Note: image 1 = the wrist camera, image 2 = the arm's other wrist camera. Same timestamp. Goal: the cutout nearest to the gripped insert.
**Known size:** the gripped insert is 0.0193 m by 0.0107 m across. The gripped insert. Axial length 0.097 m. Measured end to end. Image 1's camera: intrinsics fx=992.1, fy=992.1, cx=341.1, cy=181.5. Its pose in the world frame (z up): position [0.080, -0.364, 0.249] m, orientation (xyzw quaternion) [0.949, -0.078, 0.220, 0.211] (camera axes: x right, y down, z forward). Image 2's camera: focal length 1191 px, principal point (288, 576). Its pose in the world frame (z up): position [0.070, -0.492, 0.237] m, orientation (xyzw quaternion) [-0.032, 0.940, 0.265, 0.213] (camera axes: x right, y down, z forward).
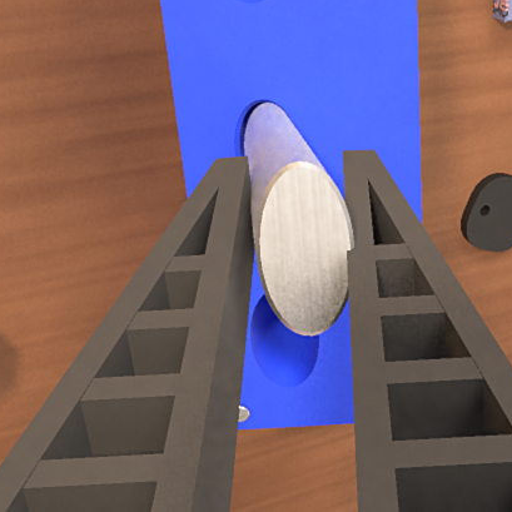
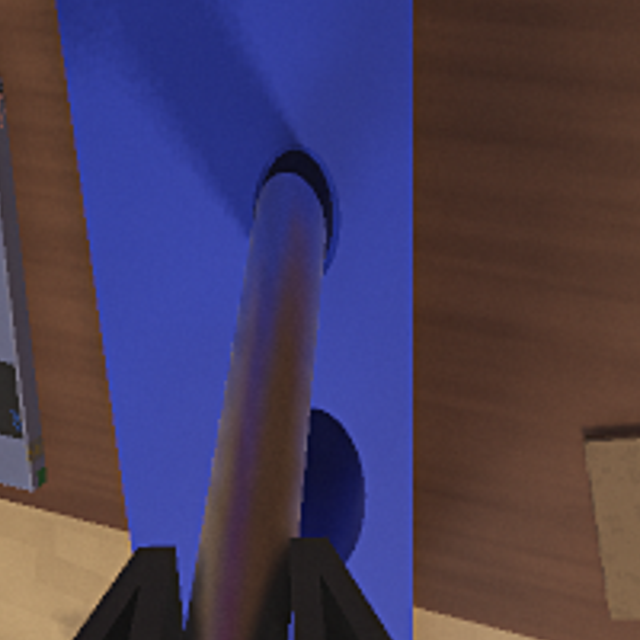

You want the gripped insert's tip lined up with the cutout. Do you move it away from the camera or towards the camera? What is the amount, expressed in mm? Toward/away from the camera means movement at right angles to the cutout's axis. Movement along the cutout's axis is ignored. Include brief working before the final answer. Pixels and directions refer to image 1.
Image 1: leading end at (270, 149), cutout at (266, 148)
Image 2: leading end at (290, 229), cutout at (296, 218)
Let g be the gap along the axis, d the offset away from image 1's camera, and s the offset to the right in image 1
s ≈ 0.9 mm
In image 1 it looks 0.2 mm out along the axis: 0.41 g + 0.91 d - 0.01 s = 0.2
In image 2 it looks 1.5 mm out along the axis: 0.25 g - 0.94 d - 0.25 s = 1.5
Solving: g = 2.9 mm, d = -1.1 mm
So: Away, 1.1 mm
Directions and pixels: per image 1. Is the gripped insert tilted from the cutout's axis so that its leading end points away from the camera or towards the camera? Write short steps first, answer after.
If it were straight, the gripped insert would be seen about 24° from end-on
It's seen about 7° from end-on
Its back end leans 24 - 7 = 17° towards the camera, so its leading end points away from the camera
So: Away
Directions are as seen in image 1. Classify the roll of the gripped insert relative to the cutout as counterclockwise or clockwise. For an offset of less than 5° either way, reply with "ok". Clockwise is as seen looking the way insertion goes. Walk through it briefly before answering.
Across its leading end, its midline runs from (247, 151) to (294, 147)
Matched to the cutout, that would run from (247, 151) to (294, 147)
So it's rolled about 0°
So: ok
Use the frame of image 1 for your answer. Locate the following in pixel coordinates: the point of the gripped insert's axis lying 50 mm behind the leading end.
(283, 185)
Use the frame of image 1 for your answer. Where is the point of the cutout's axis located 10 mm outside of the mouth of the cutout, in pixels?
(263, 168)
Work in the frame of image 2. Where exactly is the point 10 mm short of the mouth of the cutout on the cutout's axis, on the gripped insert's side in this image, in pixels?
(298, 236)
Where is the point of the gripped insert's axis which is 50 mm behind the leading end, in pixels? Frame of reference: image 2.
(261, 455)
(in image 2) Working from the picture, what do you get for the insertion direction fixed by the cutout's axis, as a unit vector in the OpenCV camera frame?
[-0.02, -0.51, 0.86]
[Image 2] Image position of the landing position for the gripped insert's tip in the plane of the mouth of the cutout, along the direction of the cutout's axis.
(289, 224)
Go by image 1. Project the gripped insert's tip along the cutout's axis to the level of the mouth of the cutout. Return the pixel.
(271, 144)
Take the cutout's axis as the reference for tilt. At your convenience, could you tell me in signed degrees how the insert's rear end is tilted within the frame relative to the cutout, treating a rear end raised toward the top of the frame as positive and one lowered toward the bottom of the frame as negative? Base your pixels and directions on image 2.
-17°
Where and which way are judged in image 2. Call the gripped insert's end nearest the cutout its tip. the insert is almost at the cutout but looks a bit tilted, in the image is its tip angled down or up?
its tip is angled up.
